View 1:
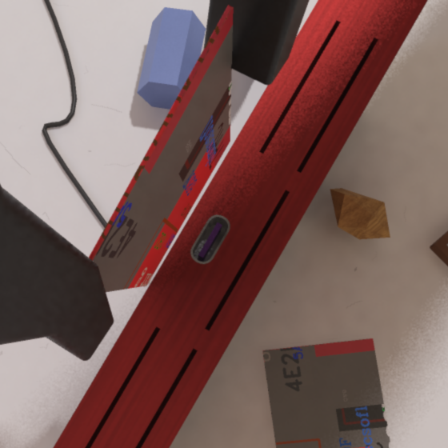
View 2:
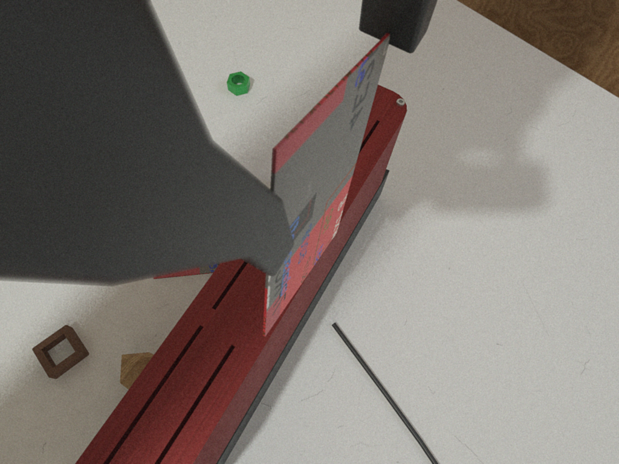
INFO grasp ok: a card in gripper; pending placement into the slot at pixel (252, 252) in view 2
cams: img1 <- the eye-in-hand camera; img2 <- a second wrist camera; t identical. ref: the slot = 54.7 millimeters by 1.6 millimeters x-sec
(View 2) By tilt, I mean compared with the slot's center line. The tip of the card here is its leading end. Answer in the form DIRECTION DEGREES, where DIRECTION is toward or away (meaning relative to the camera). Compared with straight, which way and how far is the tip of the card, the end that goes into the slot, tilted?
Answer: toward 10
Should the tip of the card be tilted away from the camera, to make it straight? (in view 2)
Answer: Yes
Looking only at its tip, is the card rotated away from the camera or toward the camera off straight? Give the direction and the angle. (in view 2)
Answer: Toward the camera, 10°
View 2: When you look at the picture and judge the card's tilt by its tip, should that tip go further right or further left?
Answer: The tip should go further right.
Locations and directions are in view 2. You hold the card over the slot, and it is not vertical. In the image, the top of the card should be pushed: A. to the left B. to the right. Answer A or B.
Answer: A
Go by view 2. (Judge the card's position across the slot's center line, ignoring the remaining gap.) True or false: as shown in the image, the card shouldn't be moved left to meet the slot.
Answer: False
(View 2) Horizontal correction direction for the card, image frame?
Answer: left
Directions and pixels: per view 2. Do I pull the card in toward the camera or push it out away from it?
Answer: Push it out away from the camera, 16 mm.
